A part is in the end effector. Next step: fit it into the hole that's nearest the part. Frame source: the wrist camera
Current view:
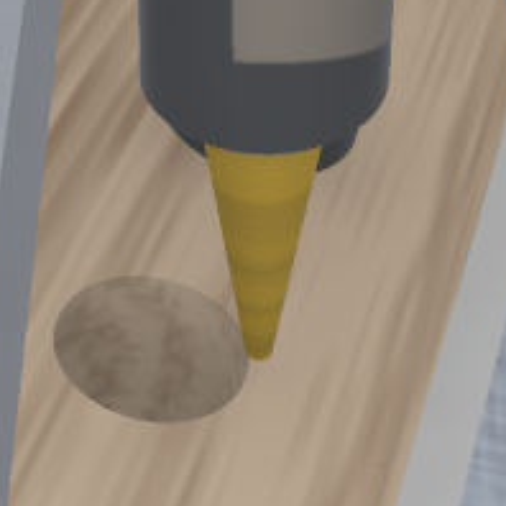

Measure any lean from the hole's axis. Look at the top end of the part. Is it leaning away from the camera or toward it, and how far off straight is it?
Toward the camera, 2.4 degrees

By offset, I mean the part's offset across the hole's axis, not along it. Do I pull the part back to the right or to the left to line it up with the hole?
left

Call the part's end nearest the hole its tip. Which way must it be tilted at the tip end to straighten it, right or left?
left

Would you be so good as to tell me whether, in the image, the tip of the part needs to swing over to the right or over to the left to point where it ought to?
It needs to swing 9.8° over to the left.
